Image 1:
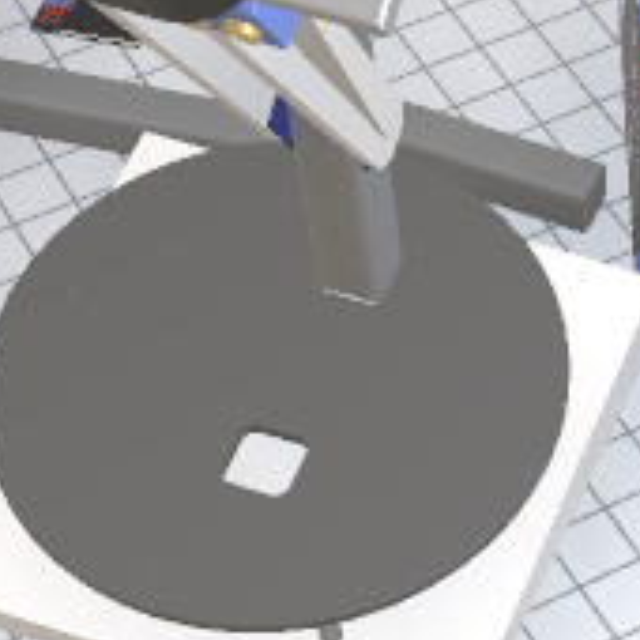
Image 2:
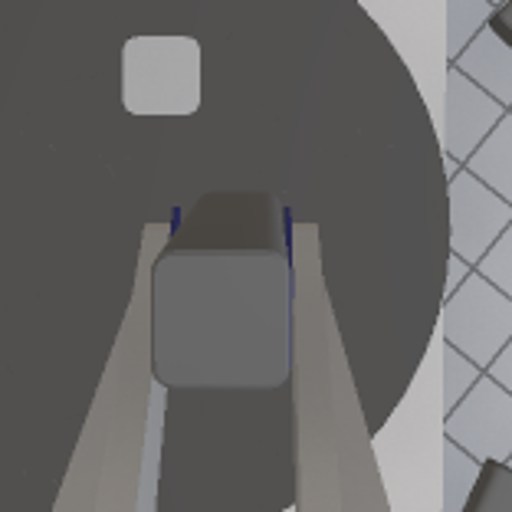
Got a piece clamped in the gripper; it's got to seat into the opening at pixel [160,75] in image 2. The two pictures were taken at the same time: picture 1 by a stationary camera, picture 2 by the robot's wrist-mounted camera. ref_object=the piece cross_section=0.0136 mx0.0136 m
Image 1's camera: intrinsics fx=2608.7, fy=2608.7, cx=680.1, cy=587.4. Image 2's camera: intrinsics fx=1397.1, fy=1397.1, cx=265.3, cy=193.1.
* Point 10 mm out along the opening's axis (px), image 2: (156, 74)
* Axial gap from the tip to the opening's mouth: 40.9 mm

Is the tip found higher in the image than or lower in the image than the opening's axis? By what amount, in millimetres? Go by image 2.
Lower, 26.7 mm

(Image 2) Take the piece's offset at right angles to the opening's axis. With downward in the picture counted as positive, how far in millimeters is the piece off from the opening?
+26.7 mm
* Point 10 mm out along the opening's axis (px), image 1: (355, 242)
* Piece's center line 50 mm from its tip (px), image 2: (231, 269)
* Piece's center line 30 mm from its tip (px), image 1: (345, 175)
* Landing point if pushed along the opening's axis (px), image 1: (379, 386)
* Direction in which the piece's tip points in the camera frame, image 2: [0.00, -0.06, 1.00]
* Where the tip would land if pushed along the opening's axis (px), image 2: (242, 214)
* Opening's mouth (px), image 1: (359, 270)
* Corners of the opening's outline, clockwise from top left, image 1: (341, 235), (404, 253), (378, 306), (314, 287)
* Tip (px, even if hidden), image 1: (361, 270)
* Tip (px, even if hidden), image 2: (238, 233)
